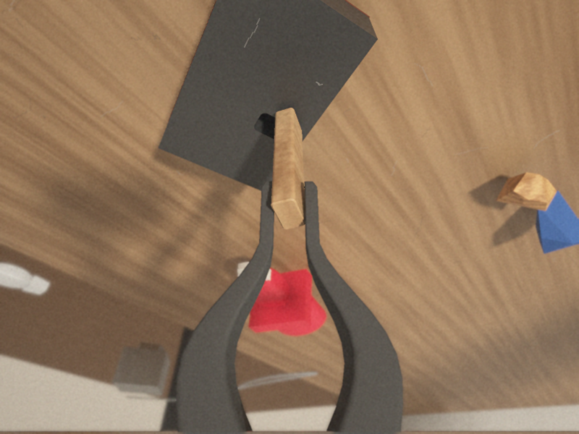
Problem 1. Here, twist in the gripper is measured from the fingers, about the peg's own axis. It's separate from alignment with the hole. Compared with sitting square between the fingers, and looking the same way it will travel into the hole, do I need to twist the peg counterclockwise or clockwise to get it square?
clockwise
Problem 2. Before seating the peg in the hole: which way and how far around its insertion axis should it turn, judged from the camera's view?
counterclockwise 41.1°
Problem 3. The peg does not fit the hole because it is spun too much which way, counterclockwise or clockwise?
clockwise
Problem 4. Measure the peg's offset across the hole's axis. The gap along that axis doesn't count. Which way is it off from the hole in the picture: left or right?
Right
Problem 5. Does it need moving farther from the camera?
Yes.
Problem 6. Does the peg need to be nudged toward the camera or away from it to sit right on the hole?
Away from it
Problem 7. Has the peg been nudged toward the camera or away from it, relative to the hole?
Toward it
